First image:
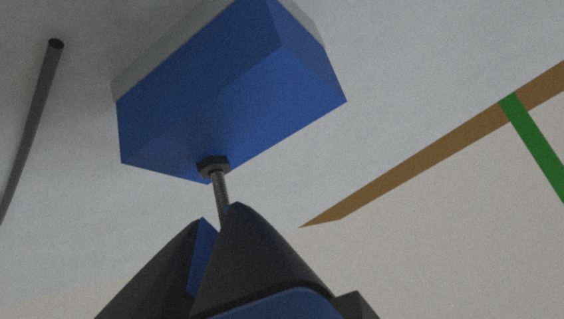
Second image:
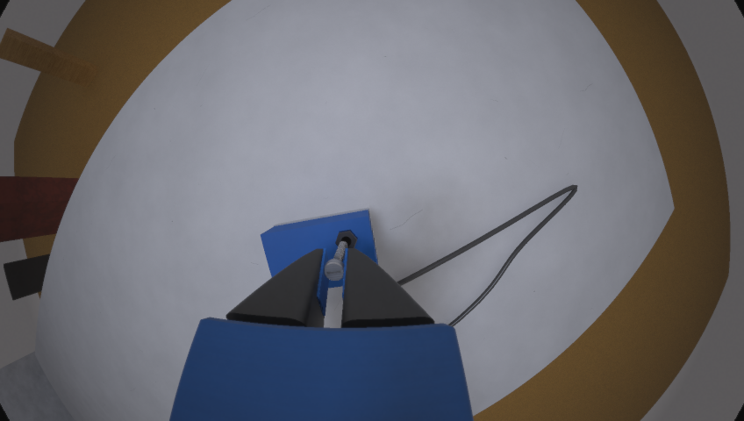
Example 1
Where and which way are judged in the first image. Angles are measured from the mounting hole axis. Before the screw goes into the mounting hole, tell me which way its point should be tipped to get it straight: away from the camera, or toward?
Toward
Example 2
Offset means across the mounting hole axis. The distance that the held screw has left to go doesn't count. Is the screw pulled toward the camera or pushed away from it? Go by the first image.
pulled
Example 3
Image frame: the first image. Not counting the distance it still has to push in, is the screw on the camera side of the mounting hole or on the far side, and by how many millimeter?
On the camera side, 2.1 mm.
